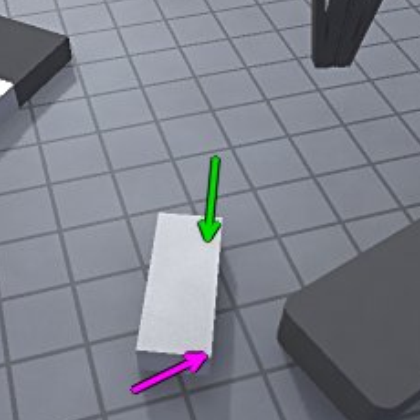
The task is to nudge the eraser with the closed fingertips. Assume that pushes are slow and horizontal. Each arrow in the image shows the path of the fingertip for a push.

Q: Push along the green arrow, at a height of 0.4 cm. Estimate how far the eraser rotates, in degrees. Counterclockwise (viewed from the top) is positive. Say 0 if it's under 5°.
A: 0
